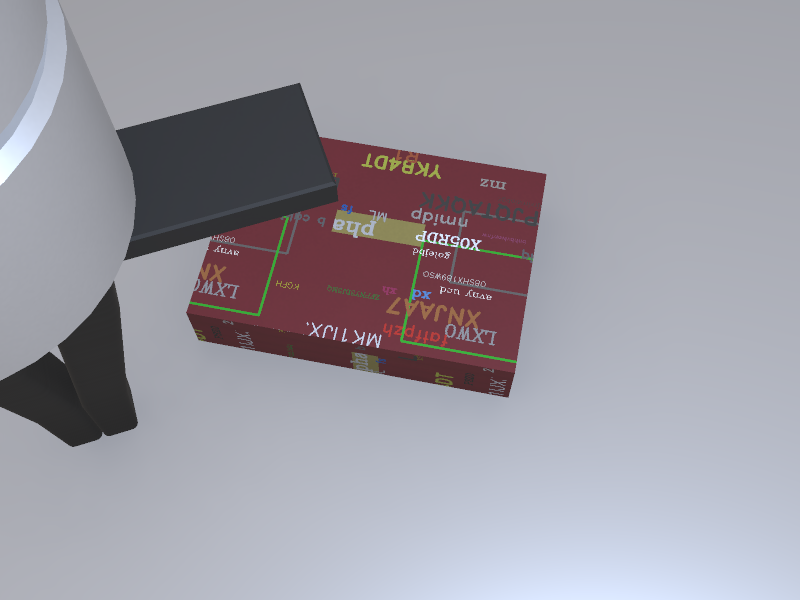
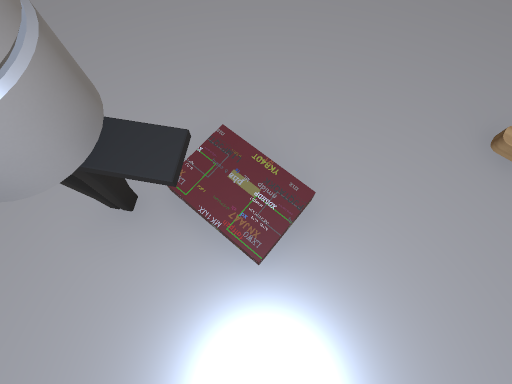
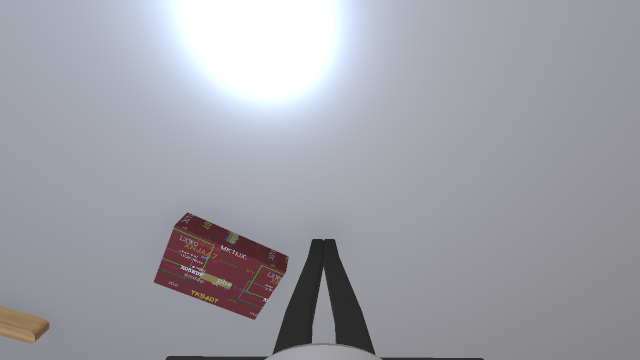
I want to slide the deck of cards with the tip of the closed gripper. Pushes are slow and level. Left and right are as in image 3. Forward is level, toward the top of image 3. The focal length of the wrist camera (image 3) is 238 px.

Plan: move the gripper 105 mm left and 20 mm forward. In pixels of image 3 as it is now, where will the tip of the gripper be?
(175, 221)

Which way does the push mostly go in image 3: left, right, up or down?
left

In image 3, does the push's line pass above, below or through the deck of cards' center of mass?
Above it

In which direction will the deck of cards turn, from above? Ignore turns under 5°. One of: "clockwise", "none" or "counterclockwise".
counterclockwise

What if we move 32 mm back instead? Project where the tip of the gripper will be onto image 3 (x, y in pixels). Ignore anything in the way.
(323, 278)
